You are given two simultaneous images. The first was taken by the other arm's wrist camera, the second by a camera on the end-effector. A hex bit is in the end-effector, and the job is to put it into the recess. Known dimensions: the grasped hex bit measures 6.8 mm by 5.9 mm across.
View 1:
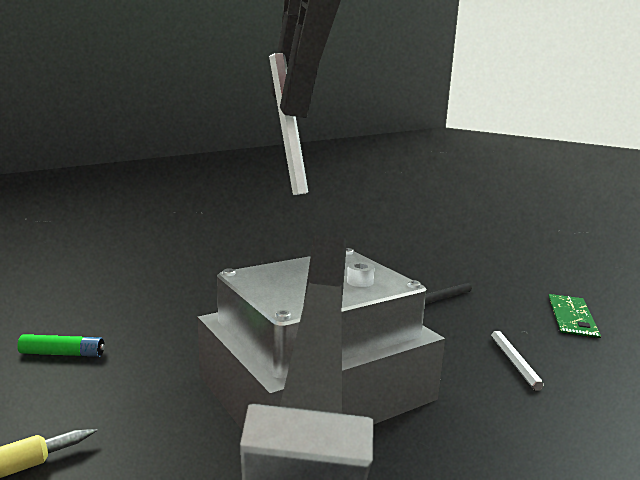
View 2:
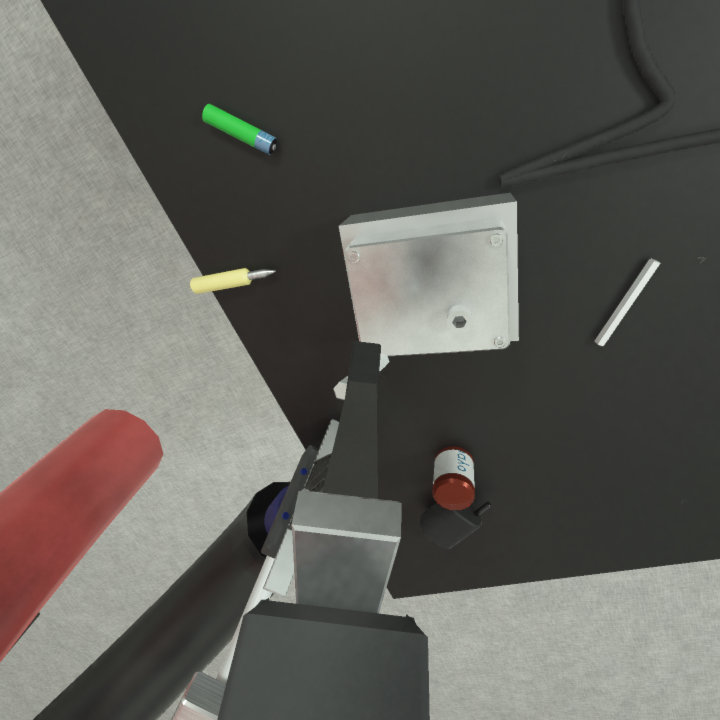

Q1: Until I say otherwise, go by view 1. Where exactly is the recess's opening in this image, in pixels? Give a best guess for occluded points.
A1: (361, 266)

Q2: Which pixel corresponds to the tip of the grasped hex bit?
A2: (300, 194)

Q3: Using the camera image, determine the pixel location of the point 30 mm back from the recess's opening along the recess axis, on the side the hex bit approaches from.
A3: (365, 205)

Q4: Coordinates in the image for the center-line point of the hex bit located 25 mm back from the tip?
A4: (290, 134)

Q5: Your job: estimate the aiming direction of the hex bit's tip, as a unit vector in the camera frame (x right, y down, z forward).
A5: [0.16, 0.98, 0.11]

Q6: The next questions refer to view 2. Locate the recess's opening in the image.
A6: (459, 322)

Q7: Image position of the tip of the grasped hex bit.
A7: (382, 359)

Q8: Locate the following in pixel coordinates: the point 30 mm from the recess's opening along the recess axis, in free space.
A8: (459, 346)

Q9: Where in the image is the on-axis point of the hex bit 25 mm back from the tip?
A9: (368, 371)

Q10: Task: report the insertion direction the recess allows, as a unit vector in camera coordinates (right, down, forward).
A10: [0.19, -0.45, 0.87]

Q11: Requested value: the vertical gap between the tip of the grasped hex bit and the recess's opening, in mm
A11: 38.4

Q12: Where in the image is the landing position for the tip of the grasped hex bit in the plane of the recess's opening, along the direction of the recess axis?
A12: (393, 327)

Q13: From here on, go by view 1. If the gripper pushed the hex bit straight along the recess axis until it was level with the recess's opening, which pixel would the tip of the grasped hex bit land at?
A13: (298, 278)

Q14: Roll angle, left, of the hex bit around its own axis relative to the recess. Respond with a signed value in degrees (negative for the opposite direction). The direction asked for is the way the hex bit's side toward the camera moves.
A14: 16

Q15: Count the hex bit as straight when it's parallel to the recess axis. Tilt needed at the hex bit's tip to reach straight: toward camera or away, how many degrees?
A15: Away, 12°

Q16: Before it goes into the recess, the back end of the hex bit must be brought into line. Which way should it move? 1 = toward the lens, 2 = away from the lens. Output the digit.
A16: 1

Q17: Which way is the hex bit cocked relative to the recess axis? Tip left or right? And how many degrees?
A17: 12° right

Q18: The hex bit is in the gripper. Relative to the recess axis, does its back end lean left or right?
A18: left

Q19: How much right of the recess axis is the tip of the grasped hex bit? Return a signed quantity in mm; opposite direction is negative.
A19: -28.6

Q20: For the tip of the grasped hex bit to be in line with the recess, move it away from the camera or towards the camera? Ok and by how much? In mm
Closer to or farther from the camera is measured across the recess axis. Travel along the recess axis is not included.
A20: 19.8 mm away

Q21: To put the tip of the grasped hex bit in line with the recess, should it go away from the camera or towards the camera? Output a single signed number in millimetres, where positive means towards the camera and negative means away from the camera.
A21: -19.8

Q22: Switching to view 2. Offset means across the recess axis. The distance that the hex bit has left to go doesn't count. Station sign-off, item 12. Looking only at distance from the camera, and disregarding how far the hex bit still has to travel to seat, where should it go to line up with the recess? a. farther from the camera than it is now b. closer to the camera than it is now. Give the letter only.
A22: b

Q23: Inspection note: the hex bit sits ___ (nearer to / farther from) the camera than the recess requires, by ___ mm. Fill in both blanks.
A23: Farther from, 8.7 mm
